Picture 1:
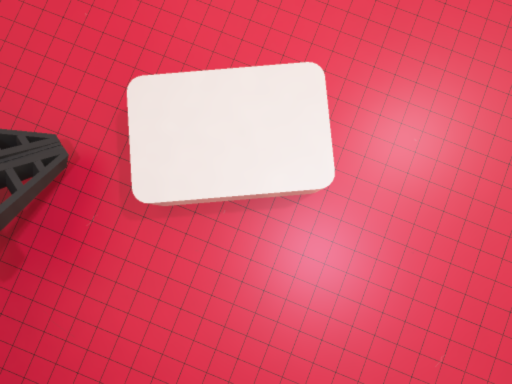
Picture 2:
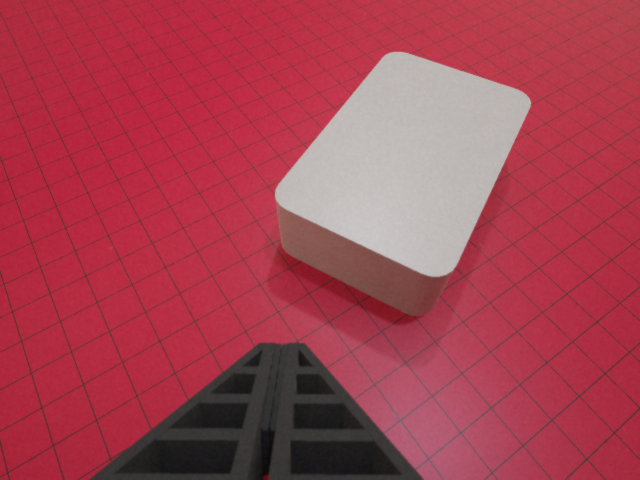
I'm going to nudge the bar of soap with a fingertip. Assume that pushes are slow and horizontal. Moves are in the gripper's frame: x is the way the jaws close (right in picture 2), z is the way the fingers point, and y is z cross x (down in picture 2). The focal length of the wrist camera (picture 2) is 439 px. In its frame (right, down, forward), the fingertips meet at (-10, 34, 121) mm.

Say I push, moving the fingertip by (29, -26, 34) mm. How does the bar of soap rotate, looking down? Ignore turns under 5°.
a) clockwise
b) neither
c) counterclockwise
b

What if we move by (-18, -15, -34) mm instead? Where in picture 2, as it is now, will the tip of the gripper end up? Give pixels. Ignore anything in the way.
(169, 400)
